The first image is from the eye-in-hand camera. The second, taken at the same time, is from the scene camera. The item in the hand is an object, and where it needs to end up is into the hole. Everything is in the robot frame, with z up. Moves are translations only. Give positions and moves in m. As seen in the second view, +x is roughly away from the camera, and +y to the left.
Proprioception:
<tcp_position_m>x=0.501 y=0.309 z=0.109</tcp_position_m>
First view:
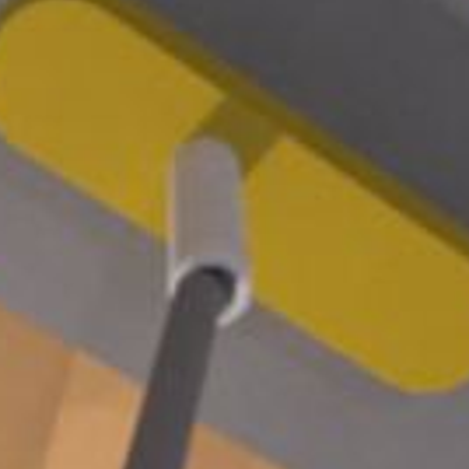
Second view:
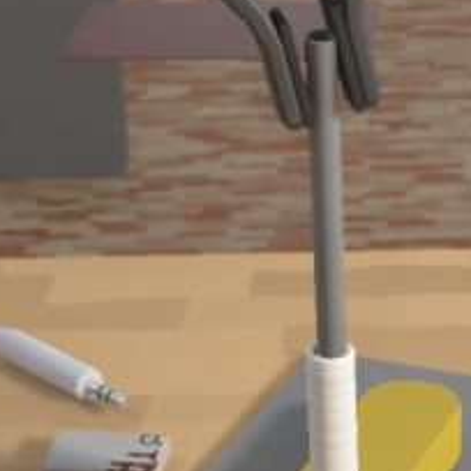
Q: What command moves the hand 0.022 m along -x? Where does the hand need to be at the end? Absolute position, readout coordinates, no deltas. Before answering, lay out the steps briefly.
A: Now at x=0.501 y=0.309 z=0.109
Move by x=-0.022 y=0.000 z=0.000
x: 0.501 - 0.022 = 0.479
y: 0.309 + 0.000 = 0.309
z: 0.109 + 0.000 = 0.109
Answer: x=0.479 y=0.309 z=0.109
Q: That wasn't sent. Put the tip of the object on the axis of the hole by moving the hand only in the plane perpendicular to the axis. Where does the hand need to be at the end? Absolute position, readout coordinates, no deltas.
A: x=0.502 y=0.310 z=0.109
